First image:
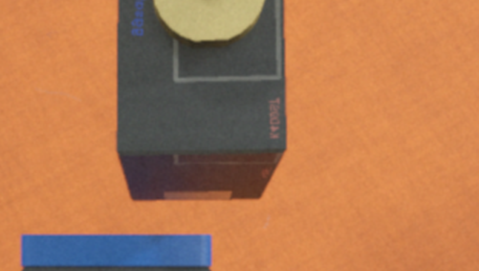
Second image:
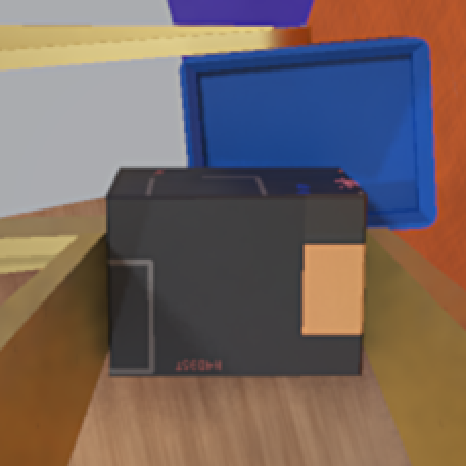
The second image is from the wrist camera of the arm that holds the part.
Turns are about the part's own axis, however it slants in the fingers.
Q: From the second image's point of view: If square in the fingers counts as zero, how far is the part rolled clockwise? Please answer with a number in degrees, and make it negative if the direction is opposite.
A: 1

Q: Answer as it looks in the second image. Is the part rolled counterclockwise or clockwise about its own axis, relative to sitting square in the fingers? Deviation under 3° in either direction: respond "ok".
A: ok

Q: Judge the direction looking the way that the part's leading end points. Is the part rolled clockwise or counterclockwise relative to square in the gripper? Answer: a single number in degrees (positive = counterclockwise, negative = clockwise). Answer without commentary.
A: -1

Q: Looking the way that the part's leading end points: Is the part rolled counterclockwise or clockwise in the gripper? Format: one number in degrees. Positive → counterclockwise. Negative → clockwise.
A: -1
